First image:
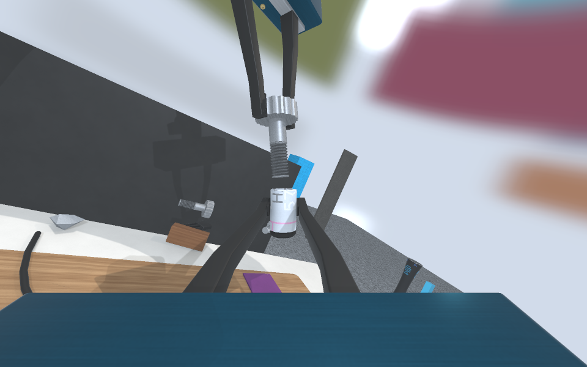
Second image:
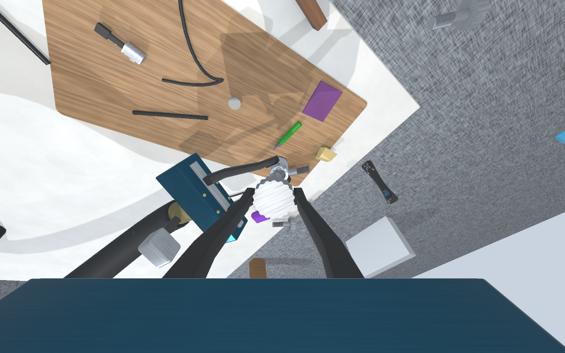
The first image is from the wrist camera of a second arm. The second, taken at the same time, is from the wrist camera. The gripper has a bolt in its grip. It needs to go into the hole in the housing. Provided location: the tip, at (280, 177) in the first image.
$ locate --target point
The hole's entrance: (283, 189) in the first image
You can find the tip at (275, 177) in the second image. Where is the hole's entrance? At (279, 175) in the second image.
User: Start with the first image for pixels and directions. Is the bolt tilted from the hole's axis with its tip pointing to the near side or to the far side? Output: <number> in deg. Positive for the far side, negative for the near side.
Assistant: -4
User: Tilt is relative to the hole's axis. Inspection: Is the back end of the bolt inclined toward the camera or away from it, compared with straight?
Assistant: The back end is inclined 4° away from the camera.
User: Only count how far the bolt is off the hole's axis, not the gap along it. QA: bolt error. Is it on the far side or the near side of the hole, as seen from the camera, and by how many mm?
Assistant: Near side, 3.2 mm
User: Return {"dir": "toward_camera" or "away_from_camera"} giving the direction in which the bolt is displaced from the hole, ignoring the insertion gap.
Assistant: {"dir": "toward_camera"}
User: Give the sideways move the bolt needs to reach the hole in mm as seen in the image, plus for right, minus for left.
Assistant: +3.0 mm
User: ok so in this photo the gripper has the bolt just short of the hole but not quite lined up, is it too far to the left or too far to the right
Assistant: too far to the left
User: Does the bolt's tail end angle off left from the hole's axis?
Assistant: yes
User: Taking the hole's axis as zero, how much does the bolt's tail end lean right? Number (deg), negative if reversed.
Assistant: -5
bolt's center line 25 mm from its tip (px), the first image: (278, 149)
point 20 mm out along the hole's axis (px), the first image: (284, 167)
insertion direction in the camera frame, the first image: [-0.02, 1.00, 0.05]
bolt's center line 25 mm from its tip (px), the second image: (274, 185)
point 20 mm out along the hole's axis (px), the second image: (278, 181)
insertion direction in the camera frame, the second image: [0.00, -0.40, 0.92]
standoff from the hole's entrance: 11.0 mm
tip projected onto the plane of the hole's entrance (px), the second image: (275, 174)
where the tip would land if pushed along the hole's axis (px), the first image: (280, 189)
